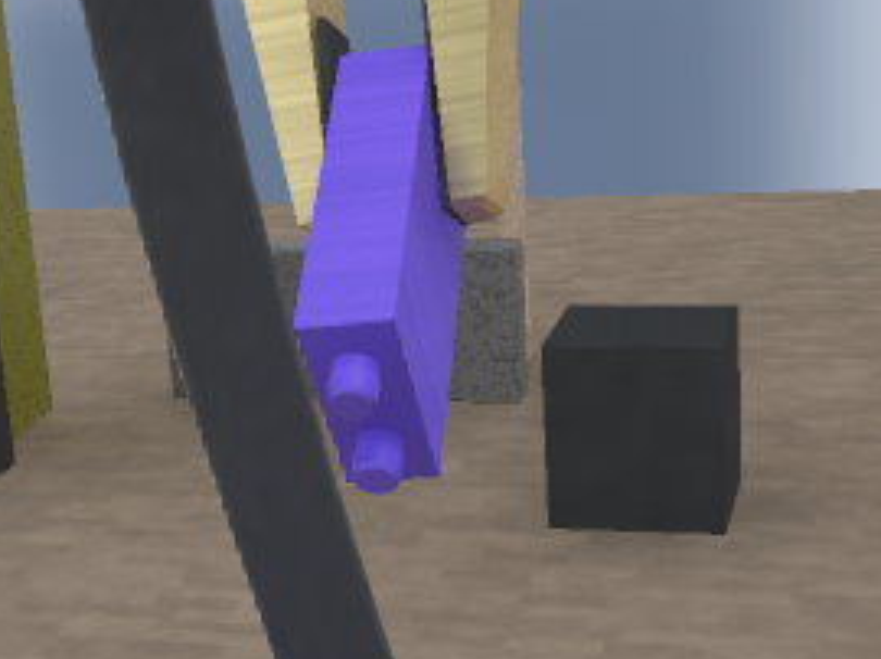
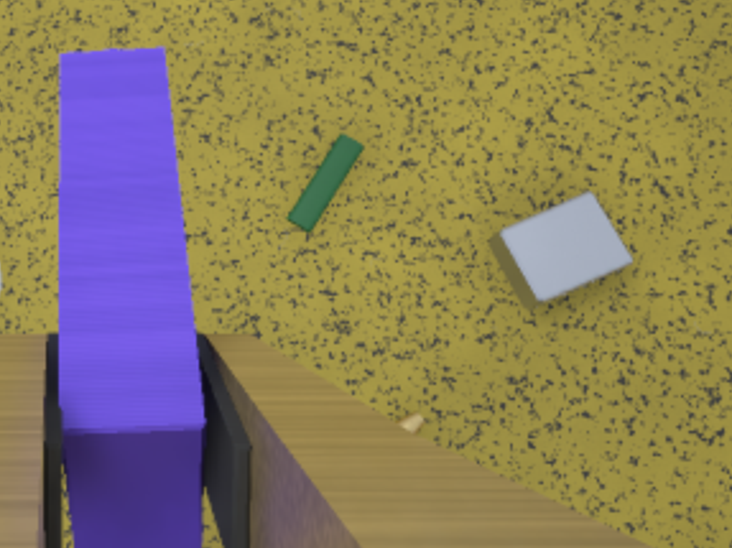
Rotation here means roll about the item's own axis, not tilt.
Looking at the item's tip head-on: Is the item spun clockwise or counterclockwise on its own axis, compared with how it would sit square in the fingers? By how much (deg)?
Clockwise, 4°
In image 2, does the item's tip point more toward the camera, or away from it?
Away
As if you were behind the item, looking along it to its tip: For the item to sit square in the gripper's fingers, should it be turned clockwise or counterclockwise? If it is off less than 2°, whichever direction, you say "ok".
Clockwise
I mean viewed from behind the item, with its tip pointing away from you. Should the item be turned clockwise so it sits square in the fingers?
Yes
